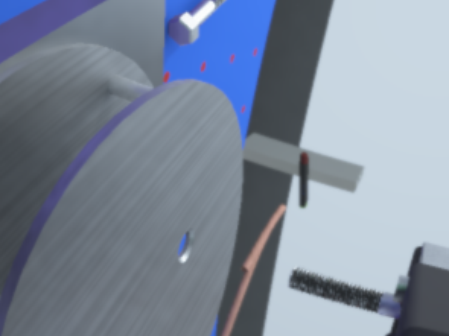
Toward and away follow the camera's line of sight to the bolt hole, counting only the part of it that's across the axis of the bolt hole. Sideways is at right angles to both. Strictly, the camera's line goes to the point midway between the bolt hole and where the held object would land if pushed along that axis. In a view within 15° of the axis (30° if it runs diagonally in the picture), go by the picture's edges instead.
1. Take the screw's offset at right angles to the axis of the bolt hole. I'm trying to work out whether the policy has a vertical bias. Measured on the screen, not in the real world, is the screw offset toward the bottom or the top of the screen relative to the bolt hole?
Top
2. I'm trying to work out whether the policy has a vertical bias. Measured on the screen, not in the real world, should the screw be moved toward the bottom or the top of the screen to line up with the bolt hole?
Bottom
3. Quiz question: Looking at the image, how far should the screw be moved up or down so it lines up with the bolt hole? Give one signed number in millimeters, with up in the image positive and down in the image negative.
-2 mm
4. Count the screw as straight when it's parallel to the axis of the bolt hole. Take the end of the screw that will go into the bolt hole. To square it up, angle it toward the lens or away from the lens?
Toward the lens
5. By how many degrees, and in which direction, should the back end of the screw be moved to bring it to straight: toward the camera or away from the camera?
7.8°, away from the camera
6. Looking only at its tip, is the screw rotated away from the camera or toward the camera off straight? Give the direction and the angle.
Away from the camera, 7.8°
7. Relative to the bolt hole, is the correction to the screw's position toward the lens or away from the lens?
Toward the lens
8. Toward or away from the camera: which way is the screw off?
Away from the camera
